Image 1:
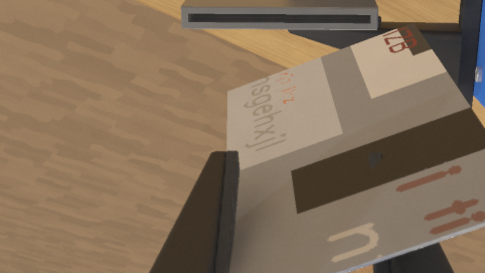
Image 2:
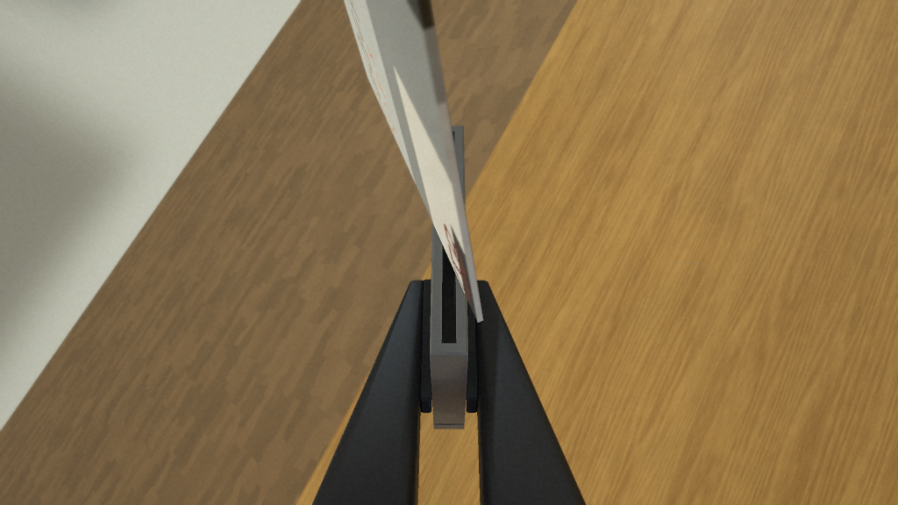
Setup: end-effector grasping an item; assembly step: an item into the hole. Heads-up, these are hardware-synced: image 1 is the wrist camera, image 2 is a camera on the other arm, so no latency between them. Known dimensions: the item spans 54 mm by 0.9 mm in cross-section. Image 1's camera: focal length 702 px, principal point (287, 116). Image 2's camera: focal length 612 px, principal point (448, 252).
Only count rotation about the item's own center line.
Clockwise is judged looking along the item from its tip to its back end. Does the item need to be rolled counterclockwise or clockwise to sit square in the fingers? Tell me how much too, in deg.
20 degrees counterclockwise
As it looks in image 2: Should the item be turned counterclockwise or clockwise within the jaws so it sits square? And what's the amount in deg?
20 degrees clockwise
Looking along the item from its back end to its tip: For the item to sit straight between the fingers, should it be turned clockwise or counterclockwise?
Clockwise
